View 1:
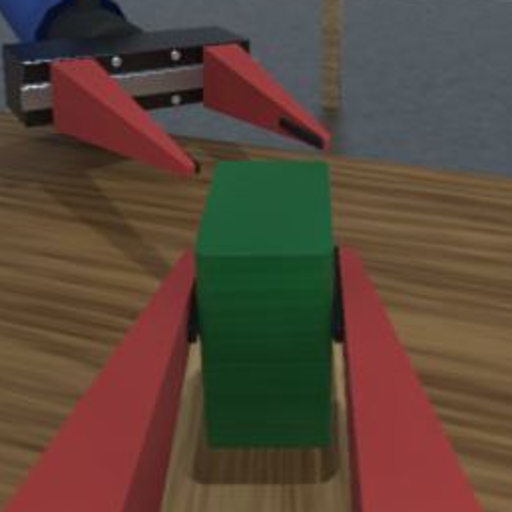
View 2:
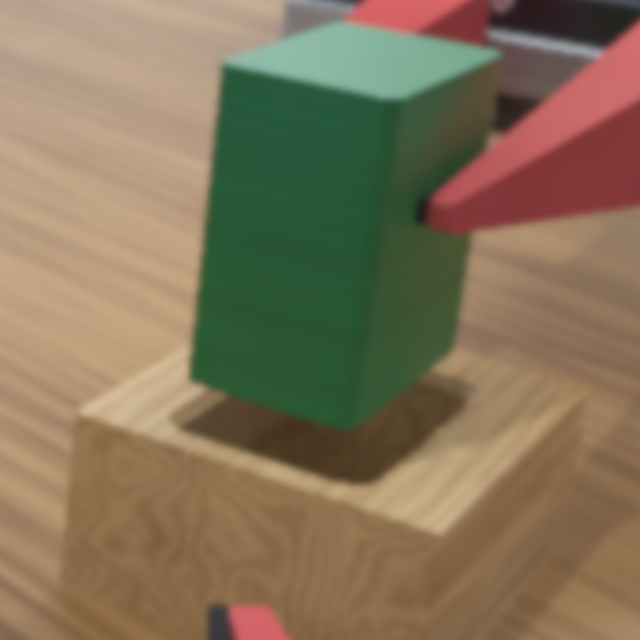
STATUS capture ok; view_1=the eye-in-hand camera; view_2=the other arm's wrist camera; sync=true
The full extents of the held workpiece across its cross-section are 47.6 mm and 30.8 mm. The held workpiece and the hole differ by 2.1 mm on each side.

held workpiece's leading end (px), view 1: (272, 380)
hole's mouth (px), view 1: (266, 400)
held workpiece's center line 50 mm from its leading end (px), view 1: (268, 217)
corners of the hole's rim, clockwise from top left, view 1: (213, 339), (327, 339), (332, 478), (188, 478)
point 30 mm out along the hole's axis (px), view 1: (263, 309)
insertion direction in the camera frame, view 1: [0.00, 0.93, 0.36]
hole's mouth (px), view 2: (329, 404)
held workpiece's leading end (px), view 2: (324, 364)
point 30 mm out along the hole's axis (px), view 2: (352, 242)
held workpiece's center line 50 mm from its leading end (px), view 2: (363, 84)
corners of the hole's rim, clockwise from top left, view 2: (169, 422), (303, 337), (477, 388), (362, 485)
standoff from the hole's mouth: 7.1 mm
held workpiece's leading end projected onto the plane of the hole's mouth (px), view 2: (319, 401)
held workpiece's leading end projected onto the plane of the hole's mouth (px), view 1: (273, 401)
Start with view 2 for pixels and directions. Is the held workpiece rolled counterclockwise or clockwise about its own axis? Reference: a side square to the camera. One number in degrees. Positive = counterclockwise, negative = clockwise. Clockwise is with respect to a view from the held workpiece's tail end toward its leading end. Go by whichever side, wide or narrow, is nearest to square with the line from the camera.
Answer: -22
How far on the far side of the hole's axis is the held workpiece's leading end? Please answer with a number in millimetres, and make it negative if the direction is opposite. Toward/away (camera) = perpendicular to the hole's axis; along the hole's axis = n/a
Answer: 0.8
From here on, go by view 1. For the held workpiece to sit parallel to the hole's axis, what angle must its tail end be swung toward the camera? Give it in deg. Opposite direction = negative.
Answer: 0
